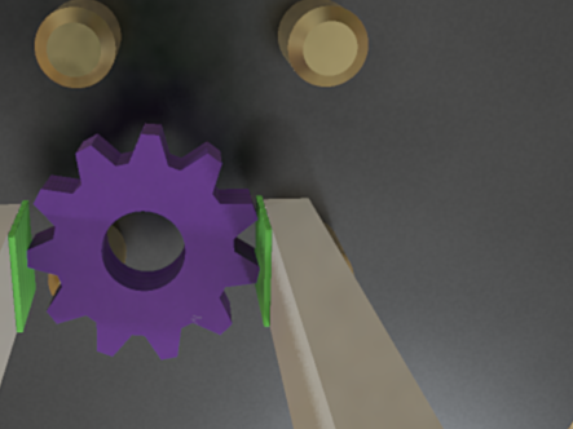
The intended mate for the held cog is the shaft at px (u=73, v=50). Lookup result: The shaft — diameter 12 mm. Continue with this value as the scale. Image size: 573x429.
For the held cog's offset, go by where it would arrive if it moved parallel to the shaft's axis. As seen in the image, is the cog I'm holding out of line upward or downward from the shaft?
downward
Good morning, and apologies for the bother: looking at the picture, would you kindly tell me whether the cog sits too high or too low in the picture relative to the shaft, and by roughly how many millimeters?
Too low, by 28.3 mm
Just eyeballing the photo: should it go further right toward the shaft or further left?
It should go further left.
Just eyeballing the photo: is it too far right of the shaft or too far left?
It's too far right.
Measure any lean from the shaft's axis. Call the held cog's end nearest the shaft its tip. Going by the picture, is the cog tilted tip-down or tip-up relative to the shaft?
tip-down
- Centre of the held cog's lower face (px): (146, 233)
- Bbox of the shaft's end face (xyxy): [46, 22, 100, 76]
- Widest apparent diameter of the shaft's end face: 55 px
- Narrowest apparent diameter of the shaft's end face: 53 px
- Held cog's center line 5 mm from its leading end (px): (144, 242)
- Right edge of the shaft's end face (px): (100, 50)
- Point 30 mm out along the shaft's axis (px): (45, 88)
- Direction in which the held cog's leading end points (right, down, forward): [0.01, -0.26, 0.97]
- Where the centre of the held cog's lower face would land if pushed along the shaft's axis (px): (147, 230)
